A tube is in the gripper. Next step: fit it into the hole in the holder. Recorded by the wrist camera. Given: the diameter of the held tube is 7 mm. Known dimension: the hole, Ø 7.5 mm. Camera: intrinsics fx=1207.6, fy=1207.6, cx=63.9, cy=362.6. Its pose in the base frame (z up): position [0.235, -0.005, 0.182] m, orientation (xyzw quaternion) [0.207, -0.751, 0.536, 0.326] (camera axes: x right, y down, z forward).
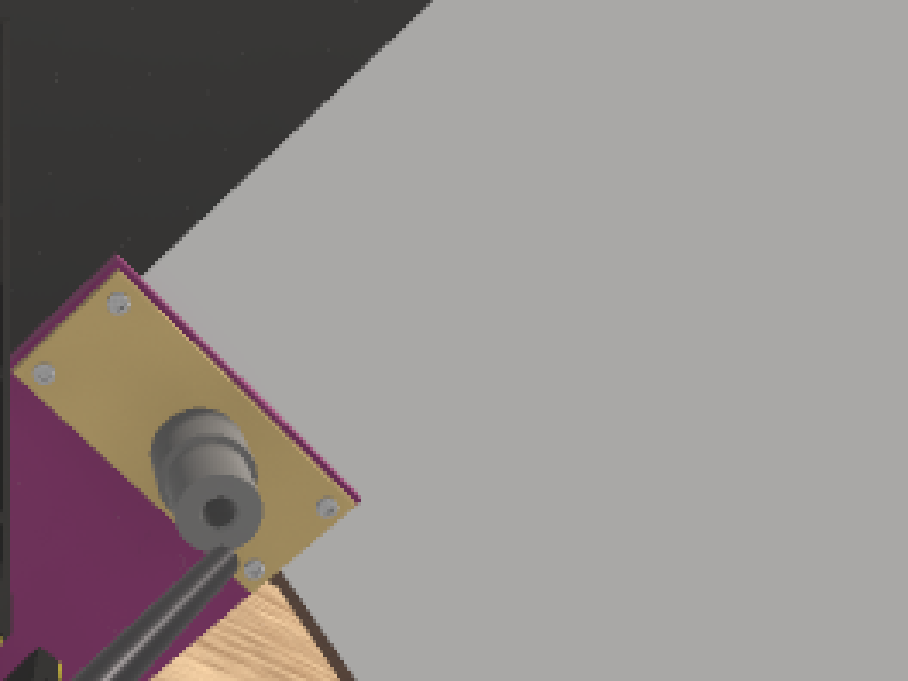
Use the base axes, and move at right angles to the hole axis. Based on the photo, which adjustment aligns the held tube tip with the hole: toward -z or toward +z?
+z
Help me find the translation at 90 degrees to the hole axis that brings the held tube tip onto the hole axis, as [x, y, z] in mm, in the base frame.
[1.0, 0.0, 3.4]
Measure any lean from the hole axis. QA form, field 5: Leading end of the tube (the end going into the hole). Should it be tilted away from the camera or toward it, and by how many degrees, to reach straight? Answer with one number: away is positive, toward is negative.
-23°
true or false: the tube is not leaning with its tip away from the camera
false
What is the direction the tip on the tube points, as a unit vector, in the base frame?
[-0.45, -0.89, 0.08]
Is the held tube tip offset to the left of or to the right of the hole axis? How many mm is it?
2.6 mm left
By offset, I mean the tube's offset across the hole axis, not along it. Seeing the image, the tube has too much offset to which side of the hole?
The left
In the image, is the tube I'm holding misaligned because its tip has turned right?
Yes
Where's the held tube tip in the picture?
[222, 562]
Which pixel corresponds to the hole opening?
[219, 513]
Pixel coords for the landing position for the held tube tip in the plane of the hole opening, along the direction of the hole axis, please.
[211, 526]
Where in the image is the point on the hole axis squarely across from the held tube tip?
[231, 548]
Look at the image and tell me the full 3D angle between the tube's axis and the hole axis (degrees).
27
